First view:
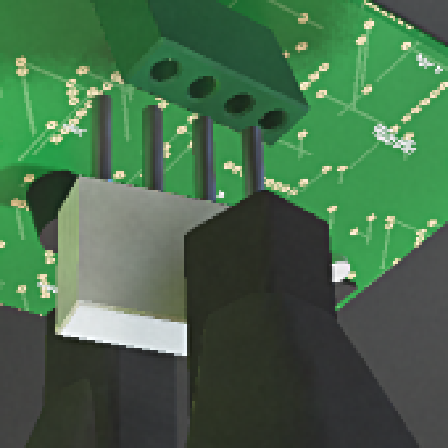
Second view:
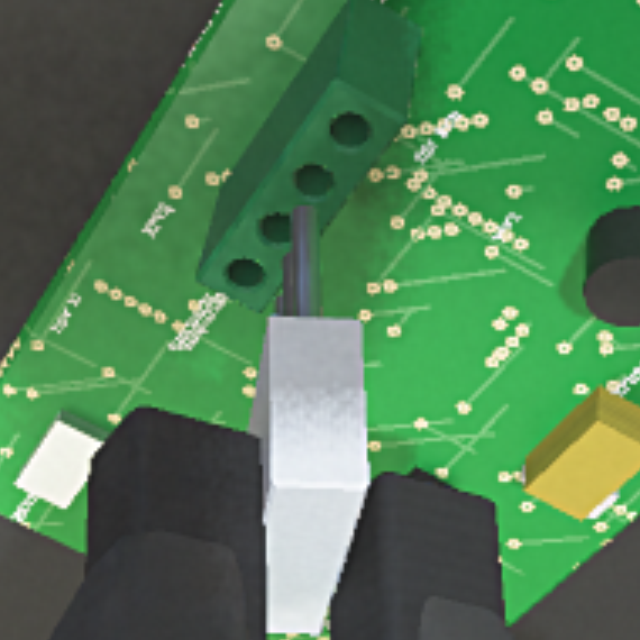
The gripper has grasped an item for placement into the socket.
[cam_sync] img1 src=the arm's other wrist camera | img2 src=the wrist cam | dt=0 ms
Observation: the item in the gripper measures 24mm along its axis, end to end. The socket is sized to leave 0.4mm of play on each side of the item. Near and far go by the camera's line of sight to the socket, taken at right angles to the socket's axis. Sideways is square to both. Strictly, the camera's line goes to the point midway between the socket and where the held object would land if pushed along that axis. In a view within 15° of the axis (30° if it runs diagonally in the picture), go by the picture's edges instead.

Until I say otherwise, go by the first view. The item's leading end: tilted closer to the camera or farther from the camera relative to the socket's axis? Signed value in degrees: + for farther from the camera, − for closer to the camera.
-1
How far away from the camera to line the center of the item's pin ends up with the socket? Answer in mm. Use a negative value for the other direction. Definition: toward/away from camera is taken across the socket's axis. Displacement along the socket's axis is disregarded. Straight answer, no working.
2
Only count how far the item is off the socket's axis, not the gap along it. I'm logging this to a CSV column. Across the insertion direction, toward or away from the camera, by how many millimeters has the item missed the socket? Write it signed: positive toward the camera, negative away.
2
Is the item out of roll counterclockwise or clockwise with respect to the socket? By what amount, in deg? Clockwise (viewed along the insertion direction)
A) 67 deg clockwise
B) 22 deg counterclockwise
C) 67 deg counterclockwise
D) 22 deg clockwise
B
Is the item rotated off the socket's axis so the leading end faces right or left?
right
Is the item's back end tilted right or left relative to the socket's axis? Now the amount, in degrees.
left, 17 deg
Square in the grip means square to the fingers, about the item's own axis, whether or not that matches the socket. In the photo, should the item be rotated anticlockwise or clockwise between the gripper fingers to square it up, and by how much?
It should be rotated 22° clockwise between the fingers.
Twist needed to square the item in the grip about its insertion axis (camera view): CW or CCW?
CW
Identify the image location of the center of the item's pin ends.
(177, 116)
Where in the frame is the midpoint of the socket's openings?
(221, 97)
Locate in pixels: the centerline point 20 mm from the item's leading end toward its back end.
(182, 300)
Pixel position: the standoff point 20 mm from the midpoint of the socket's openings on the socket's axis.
(290, 256)
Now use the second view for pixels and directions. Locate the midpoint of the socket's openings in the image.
(294, 207)
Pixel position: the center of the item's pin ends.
(291, 281)
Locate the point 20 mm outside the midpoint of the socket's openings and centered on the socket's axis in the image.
(252, 393)
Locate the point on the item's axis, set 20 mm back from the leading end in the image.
(297, 516)
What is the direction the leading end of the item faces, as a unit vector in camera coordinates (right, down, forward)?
[0.01, -0.89, 0.46]
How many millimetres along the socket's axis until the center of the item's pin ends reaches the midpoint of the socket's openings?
2 mm
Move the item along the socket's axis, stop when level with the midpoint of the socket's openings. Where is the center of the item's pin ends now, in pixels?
(295, 263)
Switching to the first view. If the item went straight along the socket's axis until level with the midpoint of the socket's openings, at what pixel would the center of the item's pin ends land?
(171, 101)
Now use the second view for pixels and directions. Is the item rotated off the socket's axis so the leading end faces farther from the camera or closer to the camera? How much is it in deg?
closer, 12 deg
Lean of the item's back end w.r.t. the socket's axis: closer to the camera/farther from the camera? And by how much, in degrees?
farther, 12 deg
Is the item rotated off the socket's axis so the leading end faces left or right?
left
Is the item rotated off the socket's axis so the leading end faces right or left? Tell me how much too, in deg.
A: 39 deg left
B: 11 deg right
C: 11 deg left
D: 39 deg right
C
